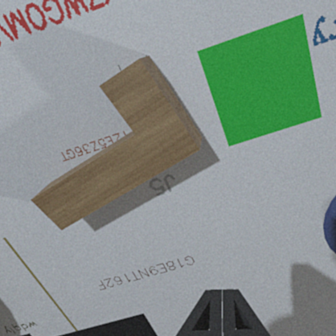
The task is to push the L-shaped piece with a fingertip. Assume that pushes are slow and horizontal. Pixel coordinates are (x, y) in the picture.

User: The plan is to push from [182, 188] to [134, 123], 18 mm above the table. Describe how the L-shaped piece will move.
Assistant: It slides, and turns counterclockwise by about 35° (seen from above).
